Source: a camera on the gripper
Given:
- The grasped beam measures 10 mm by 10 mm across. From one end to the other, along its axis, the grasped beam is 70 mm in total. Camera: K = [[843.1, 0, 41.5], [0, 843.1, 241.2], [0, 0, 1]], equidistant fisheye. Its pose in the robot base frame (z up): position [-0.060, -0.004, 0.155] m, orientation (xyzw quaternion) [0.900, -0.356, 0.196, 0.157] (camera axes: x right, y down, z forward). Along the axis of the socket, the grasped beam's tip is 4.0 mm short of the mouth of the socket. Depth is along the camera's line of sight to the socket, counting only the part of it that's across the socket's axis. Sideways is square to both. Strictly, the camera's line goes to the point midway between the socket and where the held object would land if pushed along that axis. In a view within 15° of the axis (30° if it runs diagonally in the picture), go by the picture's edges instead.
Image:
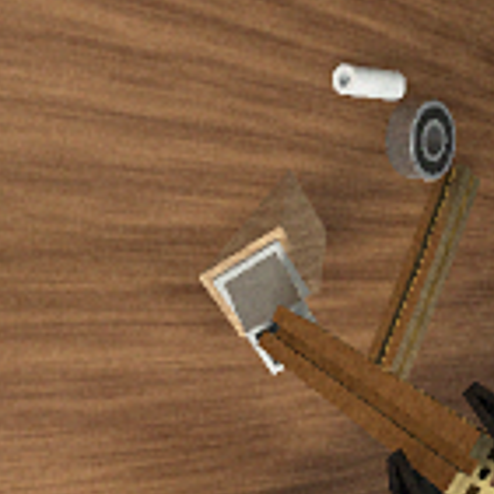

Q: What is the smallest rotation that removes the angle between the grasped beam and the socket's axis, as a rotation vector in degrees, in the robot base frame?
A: [9, -16, 5]

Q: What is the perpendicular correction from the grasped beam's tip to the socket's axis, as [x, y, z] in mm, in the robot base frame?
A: [-0.5, -4.8, -0.3]

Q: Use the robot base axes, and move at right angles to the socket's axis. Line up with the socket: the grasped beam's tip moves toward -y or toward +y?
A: -y

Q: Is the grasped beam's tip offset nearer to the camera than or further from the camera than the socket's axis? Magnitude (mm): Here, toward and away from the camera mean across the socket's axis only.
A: 4.8 mm nearer

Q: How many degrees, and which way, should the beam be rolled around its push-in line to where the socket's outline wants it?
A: 25° clockwise.

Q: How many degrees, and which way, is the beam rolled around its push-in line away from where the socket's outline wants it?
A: 25° counterclockwise.

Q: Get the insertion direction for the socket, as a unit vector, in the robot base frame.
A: [0.52, 0.00, -0.85]

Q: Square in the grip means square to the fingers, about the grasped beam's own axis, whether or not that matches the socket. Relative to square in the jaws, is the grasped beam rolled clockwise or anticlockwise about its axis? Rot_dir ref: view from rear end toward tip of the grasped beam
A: anticlockwise

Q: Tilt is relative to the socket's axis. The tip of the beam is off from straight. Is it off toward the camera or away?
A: away

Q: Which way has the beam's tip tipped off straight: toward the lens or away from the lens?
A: Away from the lens, by 12°.

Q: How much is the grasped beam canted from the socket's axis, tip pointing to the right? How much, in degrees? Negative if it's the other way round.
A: -15

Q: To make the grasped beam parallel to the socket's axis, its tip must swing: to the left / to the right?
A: right
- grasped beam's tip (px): [285, 333]
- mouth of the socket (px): [287, 338]
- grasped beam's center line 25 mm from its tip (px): [341, 372]
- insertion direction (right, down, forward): [-0.05, -0.49, 0.87]
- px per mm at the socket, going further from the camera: 3.4
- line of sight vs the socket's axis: 40°
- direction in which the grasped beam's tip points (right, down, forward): [-0.16, -0.19, 0.97]
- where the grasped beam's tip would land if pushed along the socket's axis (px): [280, 323]
